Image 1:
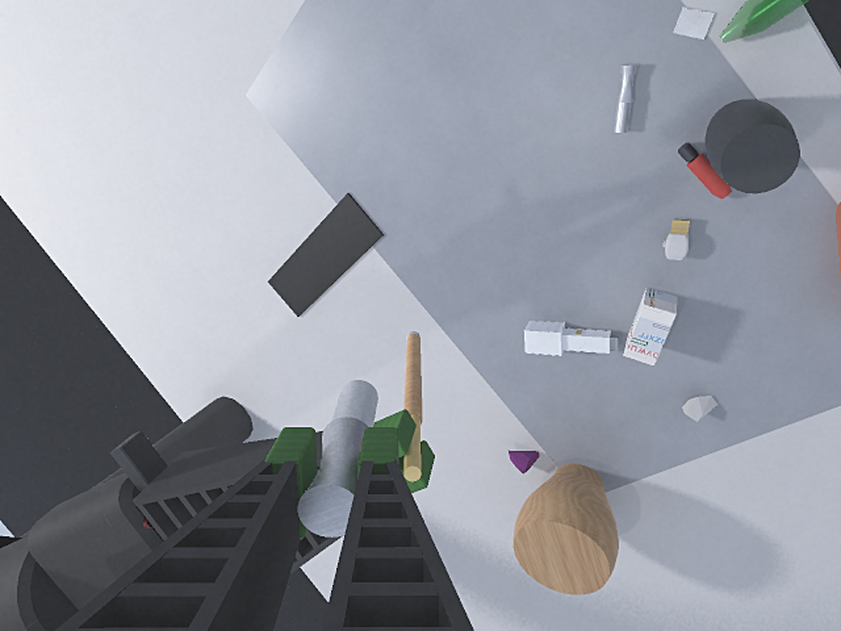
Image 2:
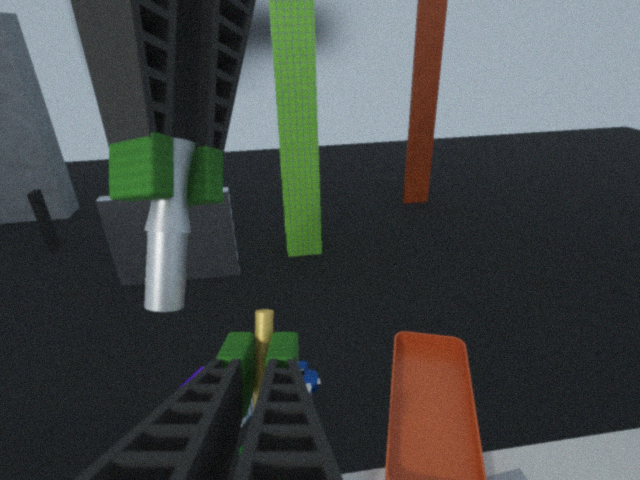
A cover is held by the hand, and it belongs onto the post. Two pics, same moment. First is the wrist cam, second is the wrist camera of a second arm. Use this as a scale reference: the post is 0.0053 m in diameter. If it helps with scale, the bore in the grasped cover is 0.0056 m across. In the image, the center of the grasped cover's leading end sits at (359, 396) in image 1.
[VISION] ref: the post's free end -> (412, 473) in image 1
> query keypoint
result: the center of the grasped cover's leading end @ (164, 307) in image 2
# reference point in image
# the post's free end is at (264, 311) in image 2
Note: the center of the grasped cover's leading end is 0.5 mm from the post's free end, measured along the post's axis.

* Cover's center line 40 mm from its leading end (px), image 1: (337, 482)
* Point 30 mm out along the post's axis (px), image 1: (411, 540)
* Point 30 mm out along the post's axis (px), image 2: (266, 211)
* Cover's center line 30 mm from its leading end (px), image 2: (169, 207)
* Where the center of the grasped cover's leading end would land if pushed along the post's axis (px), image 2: (164, 309)
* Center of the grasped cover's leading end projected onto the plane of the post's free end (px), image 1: (359, 396)
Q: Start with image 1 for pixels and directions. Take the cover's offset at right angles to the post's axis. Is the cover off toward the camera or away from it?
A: toward
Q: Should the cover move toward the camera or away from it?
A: away
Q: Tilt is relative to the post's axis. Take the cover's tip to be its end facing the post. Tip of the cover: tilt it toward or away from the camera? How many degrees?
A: Away, 4°
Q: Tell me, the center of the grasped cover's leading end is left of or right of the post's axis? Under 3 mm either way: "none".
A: Left
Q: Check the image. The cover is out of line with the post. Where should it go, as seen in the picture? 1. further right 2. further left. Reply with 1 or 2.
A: 1
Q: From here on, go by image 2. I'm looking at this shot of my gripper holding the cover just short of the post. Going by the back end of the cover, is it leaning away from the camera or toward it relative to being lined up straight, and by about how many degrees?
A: Toward the camera, 3°
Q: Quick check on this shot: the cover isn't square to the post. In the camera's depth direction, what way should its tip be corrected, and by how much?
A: Toward the camera, 3°
